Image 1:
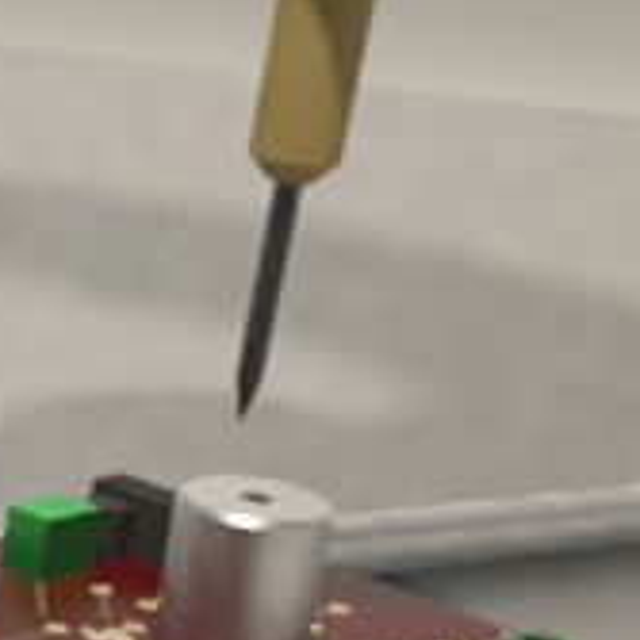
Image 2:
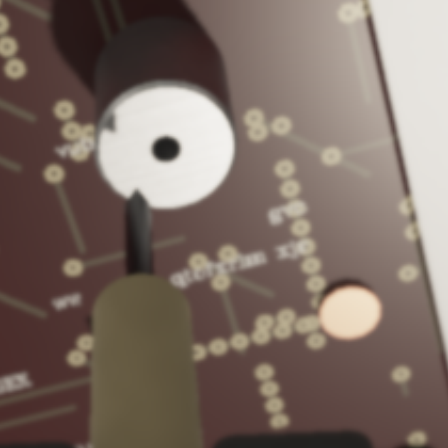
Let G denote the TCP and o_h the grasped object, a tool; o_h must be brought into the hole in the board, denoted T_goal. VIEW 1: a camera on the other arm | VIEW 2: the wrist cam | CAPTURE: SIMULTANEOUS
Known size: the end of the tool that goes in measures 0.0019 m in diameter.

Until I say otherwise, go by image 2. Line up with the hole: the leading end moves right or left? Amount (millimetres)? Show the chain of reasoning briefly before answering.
Leading end at (136, 189), hole at (166, 149)
Gap along the axis ≈ 4.9 mm
Pushed straight in, it lands at (135, 157)
Its miss has a component of 31.2 px left
Scale that way ≈ 13.39 px/mm
Offset = 31.2 / 13.39 = 2.3 mm
Answer: Right, 2.3 mm

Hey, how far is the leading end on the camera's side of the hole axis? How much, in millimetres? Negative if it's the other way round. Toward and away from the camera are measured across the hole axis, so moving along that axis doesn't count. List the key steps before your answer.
Image 2: leading end at (136, 189), hole at (166, 149)
Image 1: leading end at (240, 419), hole at (255, 497)
Let g be the gap along the axis, d the offset away from image 2's camera, and s the offset to the right in image 2
s ≈ -2.3 mm
In image 2 it looks 2.7 mm out along the axis: 0.46 g + 0.89 d + 0.02 s = 2.7
In image 1 it looks 5.1 mm out along the axis: 0.96 g - 0.19 d - 0.21 s = 5.1
Solving: g = 4.9 mm, d = 0.5 mm
Answer: -0.5

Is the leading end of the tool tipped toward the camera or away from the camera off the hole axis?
Away

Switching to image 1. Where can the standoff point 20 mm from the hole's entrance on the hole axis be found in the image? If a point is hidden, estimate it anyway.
(308, 204)

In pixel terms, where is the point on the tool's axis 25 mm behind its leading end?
(317, 41)

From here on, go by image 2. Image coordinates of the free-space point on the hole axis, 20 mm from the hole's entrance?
(177, 294)

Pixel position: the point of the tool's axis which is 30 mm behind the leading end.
(146, 433)

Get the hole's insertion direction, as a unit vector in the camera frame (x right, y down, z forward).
[0.00, -0.57, 0.82]

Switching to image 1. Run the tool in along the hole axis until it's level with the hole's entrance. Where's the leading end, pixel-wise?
(228, 488)

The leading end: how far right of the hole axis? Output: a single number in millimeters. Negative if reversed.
-1.9

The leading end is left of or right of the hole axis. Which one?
Left
